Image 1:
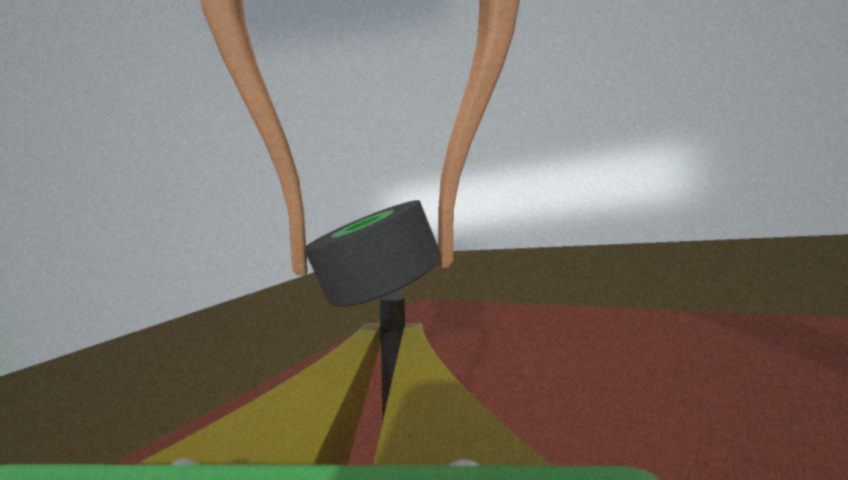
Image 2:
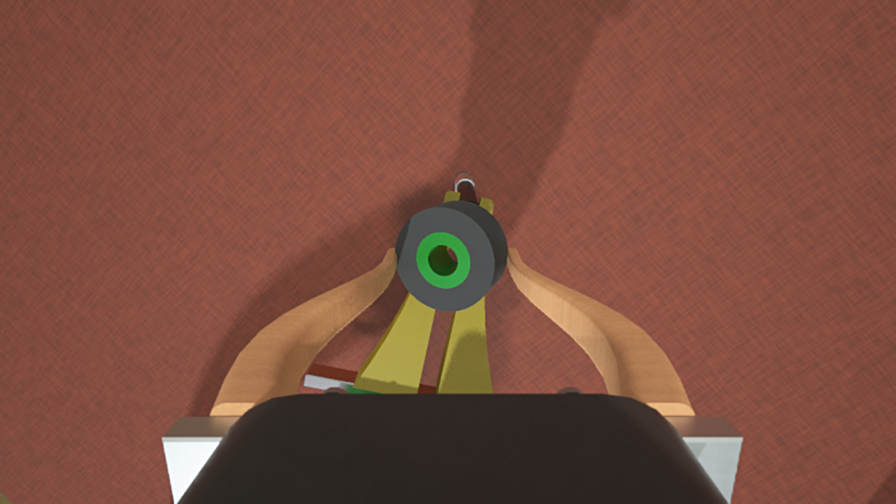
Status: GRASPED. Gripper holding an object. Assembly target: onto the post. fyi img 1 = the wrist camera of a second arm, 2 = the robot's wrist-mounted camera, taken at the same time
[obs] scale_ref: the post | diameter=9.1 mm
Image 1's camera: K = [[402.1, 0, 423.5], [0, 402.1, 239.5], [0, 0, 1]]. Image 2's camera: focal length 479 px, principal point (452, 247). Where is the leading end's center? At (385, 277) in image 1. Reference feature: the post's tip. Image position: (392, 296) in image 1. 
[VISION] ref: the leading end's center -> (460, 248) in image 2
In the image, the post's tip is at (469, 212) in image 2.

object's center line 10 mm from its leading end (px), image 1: (373, 248)
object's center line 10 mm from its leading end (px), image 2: (451, 254)
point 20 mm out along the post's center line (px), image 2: (471, 223)
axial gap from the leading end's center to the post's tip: 10 mm
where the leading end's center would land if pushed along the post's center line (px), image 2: (460, 241)
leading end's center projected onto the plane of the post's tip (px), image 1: (386, 308)

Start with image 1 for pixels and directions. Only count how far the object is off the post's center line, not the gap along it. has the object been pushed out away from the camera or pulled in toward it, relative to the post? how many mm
pulled in toward the camera, 13 mm

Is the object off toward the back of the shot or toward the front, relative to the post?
Toward the front

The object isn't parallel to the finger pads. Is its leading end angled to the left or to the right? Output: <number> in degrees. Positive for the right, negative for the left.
21

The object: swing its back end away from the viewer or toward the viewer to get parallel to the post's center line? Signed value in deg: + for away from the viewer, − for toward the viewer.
1

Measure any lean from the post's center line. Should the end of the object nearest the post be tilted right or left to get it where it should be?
left

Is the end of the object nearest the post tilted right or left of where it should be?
right

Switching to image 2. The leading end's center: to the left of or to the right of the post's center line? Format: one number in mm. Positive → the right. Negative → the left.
-3
